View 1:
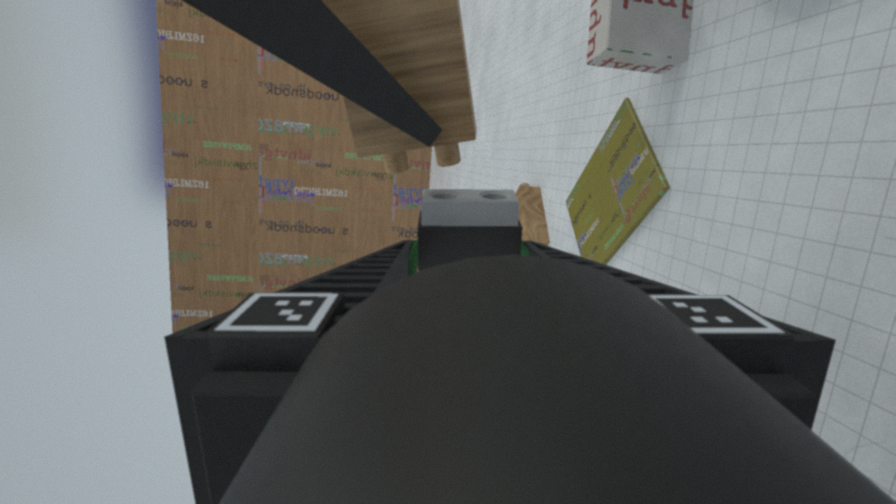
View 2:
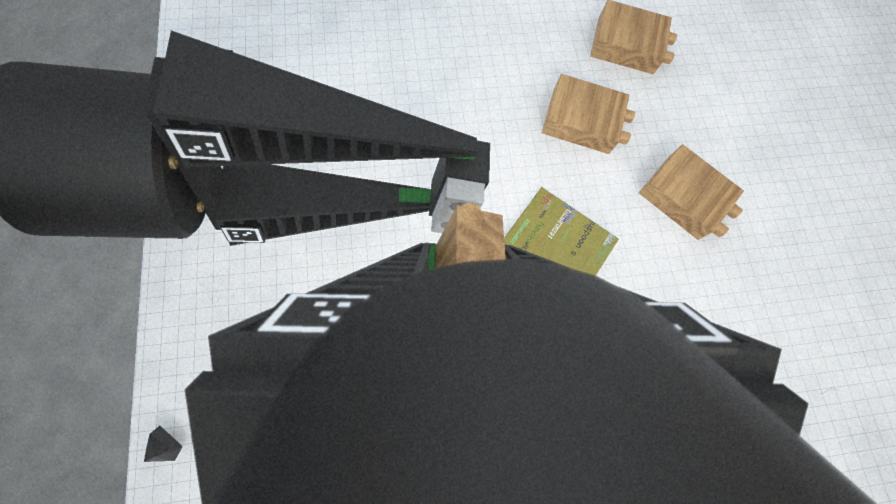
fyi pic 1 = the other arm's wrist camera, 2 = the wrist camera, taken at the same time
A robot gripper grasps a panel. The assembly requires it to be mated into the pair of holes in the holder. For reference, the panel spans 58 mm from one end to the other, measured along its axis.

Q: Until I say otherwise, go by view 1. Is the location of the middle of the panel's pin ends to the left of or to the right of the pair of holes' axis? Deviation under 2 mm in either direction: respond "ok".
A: left
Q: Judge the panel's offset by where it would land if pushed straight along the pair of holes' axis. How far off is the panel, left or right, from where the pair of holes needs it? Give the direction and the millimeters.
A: 16 mm left
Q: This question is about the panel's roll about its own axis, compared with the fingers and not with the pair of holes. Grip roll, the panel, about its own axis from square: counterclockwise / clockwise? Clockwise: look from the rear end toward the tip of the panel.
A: clockwise
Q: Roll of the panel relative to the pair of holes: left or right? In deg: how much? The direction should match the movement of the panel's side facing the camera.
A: 4 deg left
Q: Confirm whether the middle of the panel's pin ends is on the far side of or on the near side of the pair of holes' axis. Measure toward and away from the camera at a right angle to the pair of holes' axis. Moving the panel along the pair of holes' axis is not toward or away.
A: near side
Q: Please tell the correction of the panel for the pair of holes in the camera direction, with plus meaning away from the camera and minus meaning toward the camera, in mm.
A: +1 mm
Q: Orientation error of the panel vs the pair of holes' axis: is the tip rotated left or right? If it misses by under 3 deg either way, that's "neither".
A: right
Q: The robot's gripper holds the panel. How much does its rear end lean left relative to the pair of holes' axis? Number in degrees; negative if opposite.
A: +10
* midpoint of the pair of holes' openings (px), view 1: (469, 194)
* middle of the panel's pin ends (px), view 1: (423, 167)
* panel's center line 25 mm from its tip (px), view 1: (409, 92)
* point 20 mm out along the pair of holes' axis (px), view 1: (470, 138)
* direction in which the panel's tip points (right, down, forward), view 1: [0.16, 0.91, 0.39]
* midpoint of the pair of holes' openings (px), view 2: (455, 218)
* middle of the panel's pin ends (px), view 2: (461, 222)
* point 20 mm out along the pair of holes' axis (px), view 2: (453, 261)
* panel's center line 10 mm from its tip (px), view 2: (461, 243)
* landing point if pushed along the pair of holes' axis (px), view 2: (462, 200)
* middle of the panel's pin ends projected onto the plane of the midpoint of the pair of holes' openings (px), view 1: (424, 195)
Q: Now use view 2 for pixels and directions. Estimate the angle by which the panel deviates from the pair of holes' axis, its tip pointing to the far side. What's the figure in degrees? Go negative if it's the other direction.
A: +9
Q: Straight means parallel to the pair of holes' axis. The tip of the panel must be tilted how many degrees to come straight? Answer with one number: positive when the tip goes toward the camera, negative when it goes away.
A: +9°
